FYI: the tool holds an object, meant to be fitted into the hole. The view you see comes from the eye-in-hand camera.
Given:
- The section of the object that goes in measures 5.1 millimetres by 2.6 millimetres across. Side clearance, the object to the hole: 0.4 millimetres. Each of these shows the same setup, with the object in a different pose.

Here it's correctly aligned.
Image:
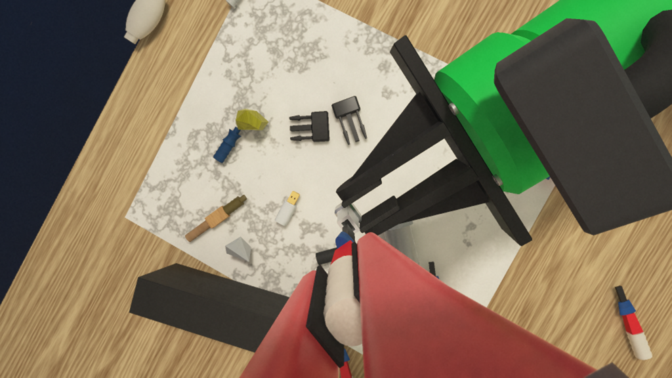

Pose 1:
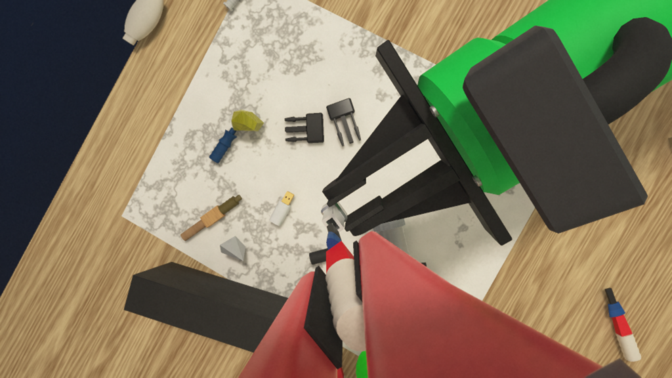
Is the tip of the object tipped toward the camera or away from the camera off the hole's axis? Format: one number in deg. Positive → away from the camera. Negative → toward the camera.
-1
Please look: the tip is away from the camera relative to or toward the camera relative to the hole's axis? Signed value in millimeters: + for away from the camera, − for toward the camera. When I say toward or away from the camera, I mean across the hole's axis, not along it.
-1.3

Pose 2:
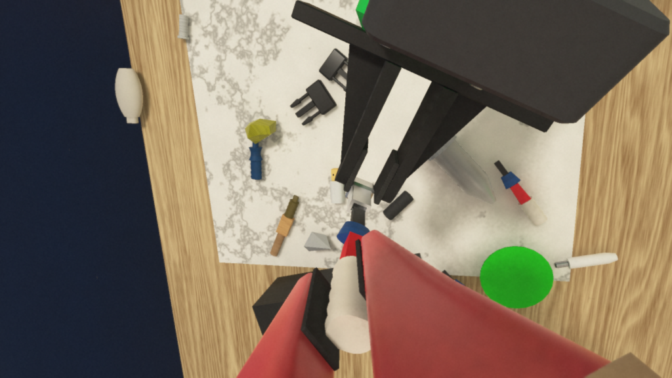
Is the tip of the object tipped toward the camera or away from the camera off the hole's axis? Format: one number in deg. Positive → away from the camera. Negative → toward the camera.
0
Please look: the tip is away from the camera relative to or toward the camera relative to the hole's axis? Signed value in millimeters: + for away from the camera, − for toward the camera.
-0.1

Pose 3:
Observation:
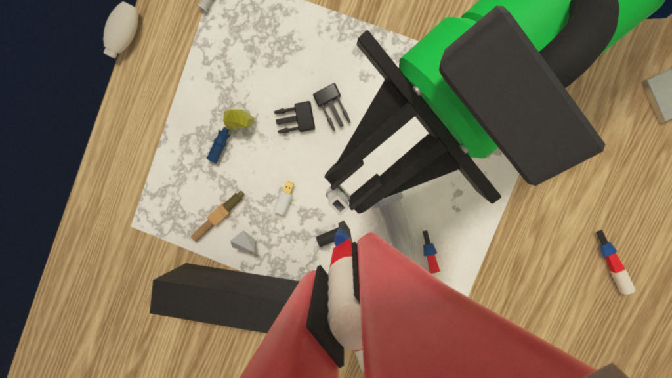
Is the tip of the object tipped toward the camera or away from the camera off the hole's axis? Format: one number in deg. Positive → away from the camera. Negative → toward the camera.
0
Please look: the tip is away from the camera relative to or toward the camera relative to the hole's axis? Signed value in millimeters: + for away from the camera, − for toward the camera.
1.0

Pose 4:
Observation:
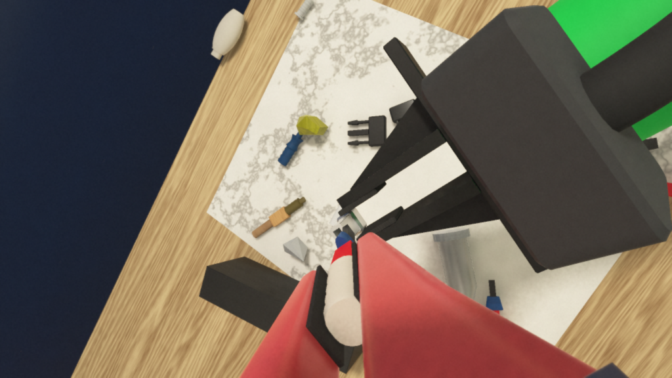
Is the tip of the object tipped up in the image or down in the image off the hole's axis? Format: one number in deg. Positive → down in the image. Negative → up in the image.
0
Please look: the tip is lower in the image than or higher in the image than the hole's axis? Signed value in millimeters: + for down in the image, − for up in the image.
-2.9

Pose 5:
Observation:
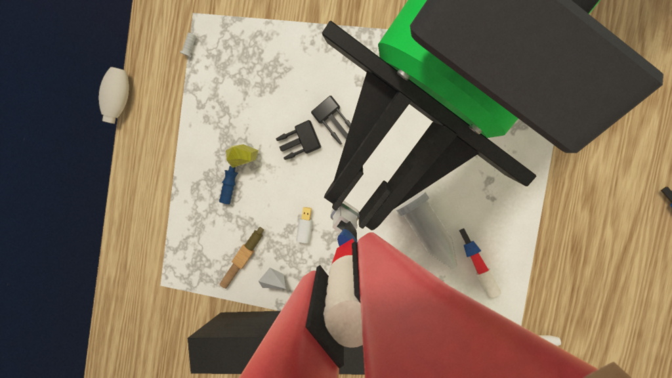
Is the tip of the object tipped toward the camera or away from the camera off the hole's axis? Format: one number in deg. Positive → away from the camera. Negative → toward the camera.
-1
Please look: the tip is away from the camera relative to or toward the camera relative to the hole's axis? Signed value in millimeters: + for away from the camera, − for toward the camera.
0.0

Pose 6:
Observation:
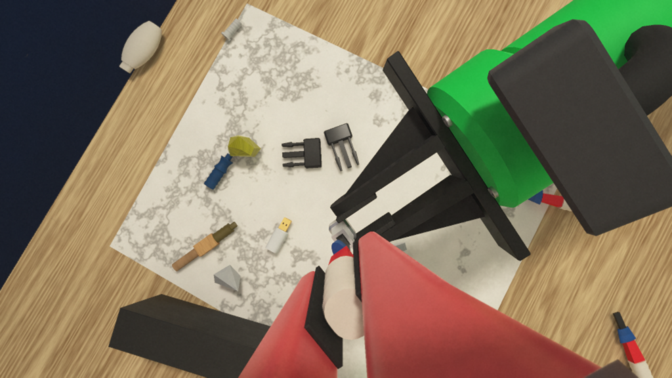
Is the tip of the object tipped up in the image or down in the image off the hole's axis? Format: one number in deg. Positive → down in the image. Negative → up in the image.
0
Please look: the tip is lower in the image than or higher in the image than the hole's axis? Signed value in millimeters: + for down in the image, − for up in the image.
0.0
